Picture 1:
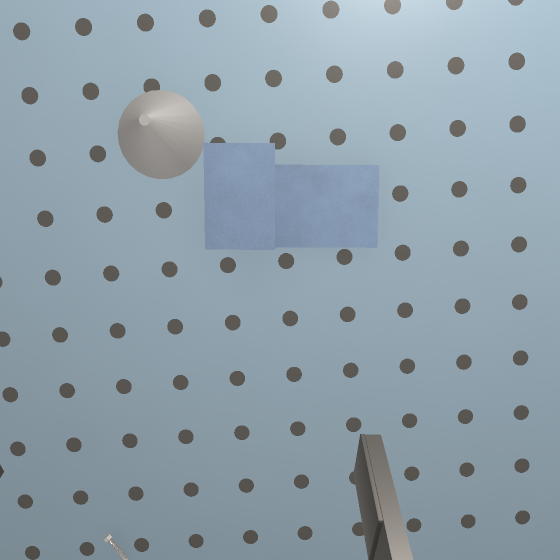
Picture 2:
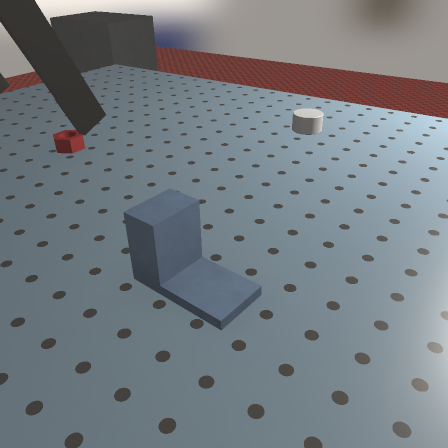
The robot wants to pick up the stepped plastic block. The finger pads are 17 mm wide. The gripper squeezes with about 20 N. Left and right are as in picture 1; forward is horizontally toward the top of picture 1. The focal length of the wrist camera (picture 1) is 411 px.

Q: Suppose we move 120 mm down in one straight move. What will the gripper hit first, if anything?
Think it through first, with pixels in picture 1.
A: Path of the gripper's tip: (176, 452) to (228, 341)
Height above the table: 164 mm to 44 mm
Nothing is in the way.
Answer: Nothing

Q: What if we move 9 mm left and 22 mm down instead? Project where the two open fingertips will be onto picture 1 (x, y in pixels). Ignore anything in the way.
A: (12, 416) and (313, 418)
